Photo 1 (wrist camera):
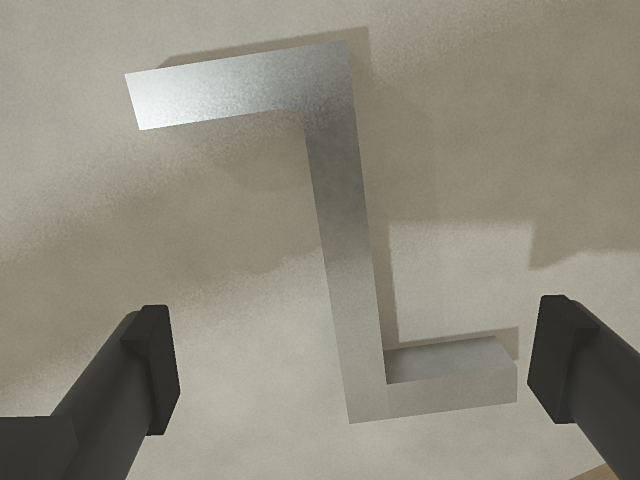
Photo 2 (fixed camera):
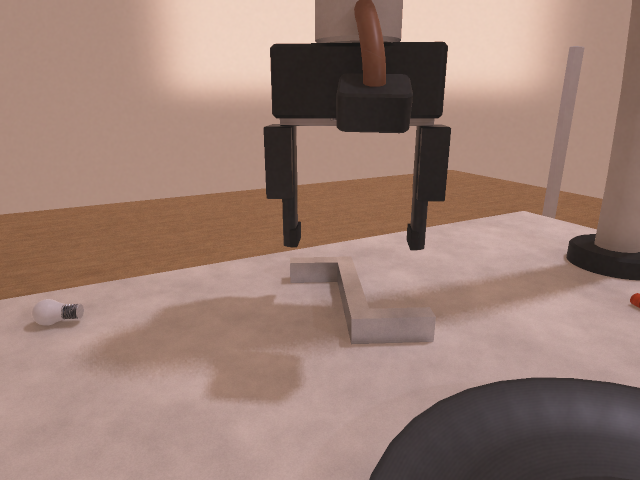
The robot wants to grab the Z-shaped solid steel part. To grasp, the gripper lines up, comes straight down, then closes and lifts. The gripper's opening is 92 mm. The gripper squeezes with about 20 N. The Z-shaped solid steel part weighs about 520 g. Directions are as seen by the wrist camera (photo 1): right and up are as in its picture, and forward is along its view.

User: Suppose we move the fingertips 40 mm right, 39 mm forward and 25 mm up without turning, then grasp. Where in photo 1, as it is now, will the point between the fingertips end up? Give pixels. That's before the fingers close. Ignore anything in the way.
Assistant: [463, 246]

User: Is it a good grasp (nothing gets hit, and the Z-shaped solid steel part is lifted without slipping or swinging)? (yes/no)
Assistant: no
